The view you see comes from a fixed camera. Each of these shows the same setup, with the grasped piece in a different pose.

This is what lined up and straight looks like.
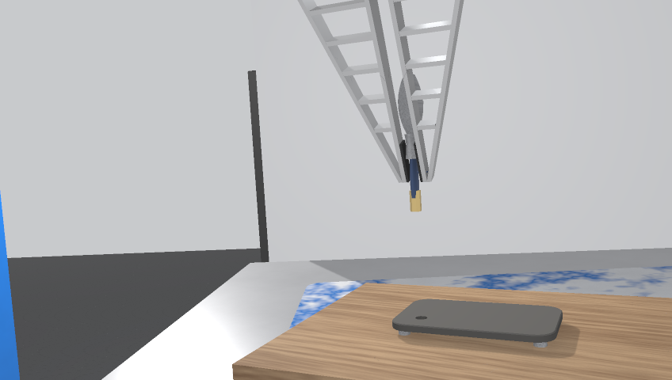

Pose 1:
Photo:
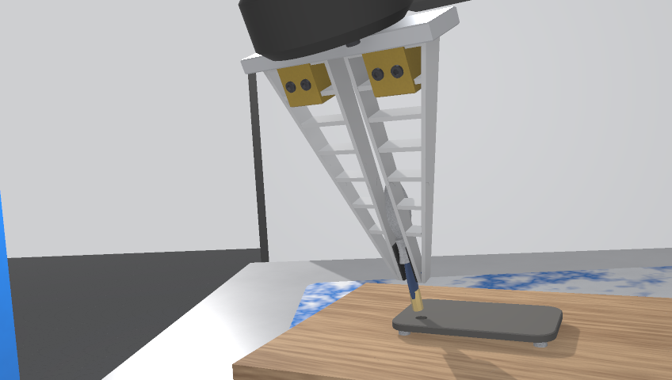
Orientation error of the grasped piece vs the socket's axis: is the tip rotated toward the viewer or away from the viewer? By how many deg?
away, 3°
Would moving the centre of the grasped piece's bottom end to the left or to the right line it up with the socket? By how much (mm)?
right, 1 mm
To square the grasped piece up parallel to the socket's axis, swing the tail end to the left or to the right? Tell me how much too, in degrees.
right, 8°
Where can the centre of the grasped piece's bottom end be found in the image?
(418, 309)
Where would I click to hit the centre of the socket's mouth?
(421, 317)
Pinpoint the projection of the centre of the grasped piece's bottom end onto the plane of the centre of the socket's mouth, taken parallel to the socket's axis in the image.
(418, 316)
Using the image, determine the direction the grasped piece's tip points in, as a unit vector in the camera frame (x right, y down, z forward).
[0.21, 0.97, 0.12]

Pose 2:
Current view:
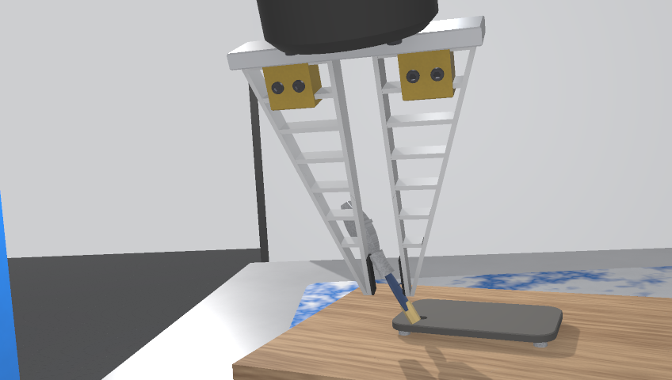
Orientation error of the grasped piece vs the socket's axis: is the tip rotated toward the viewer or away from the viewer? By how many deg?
toward, 10°
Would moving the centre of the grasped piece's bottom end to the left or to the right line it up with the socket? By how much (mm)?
right, 2 mm
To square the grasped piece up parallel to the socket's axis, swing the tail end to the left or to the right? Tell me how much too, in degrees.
right, 28°
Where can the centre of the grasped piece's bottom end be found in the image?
(415, 321)
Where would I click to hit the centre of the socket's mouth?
(421, 317)
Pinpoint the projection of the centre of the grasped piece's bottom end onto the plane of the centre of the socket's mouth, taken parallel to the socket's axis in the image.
(416, 325)
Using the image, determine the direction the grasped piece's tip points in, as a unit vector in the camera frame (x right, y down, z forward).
[0.50, 0.85, -0.15]

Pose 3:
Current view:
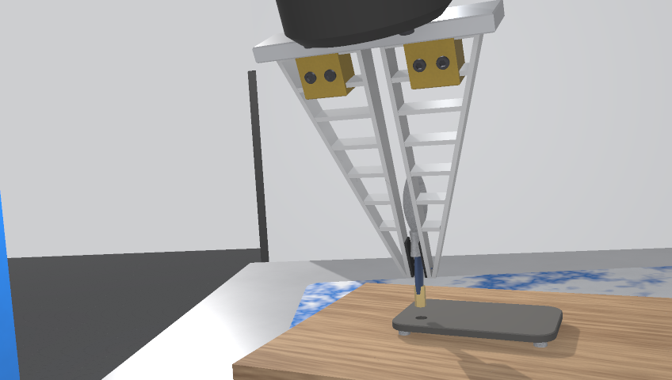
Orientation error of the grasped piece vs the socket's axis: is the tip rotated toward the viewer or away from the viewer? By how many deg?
0°
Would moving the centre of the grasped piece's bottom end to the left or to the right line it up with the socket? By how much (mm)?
0 mm
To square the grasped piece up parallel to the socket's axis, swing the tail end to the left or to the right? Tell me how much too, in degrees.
0°
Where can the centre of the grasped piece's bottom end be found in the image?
(420, 306)
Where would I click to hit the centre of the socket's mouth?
(421, 317)
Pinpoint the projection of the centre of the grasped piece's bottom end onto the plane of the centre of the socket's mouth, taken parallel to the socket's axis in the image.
(421, 317)
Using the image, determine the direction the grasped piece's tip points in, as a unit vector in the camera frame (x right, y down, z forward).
[0.06, 1.00, 0.08]

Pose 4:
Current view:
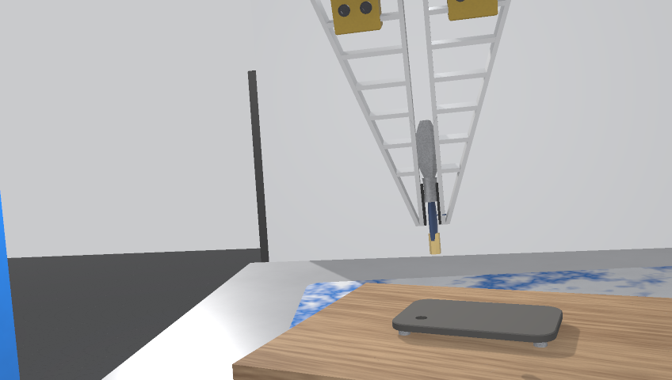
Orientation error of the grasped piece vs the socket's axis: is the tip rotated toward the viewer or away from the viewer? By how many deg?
toward, 5°
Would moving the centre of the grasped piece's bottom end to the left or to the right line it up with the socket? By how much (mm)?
left, 7 mm
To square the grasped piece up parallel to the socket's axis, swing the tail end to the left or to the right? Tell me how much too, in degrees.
right, 2°
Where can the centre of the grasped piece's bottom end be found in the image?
(435, 253)
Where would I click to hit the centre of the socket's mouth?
(421, 317)
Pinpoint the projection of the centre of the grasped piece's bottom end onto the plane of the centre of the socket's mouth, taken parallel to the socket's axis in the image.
(438, 315)
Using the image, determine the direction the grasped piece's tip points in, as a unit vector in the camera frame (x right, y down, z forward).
[0.08, 1.00, -0.01]

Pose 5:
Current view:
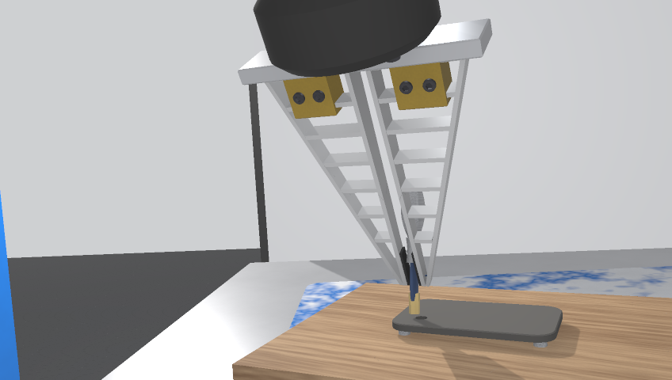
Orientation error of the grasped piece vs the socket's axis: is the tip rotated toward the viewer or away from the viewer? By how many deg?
toward, 6°
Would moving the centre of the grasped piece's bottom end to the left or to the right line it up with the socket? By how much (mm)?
right, 3 mm
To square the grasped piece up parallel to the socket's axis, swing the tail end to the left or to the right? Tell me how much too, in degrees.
left, 2°
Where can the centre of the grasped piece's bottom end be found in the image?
(414, 313)
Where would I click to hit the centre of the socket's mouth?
(421, 317)
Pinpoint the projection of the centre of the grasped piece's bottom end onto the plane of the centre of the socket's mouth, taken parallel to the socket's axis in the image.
(414, 317)
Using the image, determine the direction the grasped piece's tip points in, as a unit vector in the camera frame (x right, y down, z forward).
[0.01, 1.00, -0.02]

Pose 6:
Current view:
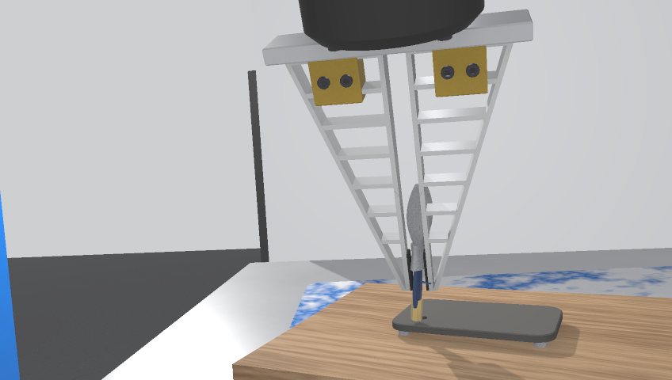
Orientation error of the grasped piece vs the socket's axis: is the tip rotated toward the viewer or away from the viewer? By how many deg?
away, 3°
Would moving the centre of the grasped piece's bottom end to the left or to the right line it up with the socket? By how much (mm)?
right, 2 mm
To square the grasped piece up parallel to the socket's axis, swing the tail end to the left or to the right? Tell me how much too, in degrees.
left, 5°
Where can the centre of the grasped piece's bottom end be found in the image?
(416, 319)
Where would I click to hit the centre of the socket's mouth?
(421, 317)
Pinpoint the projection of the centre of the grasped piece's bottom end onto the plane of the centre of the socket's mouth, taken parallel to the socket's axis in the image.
(416, 322)
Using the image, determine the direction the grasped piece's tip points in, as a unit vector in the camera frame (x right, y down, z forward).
[-0.01, 0.99, 0.15]

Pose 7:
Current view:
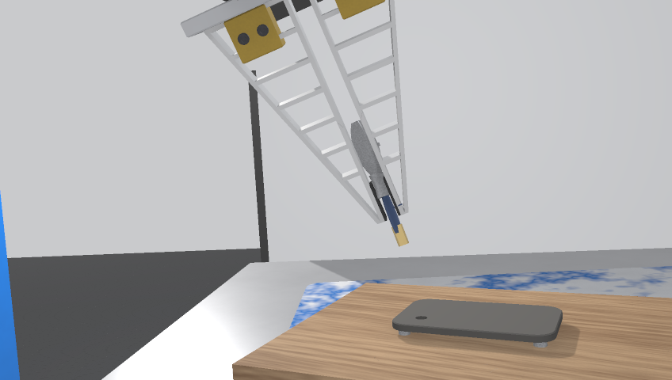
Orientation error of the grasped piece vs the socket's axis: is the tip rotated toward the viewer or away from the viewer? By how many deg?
toward, 8°
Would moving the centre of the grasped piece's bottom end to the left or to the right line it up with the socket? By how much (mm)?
right, 6 mm
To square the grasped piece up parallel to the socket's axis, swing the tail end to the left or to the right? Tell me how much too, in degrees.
right, 18°
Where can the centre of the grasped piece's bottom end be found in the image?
(403, 244)
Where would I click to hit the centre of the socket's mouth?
(421, 317)
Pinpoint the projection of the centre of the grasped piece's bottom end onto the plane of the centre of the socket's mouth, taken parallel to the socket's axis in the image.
(407, 316)
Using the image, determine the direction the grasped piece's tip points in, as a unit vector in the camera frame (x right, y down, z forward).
[0.35, 0.93, -0.09]
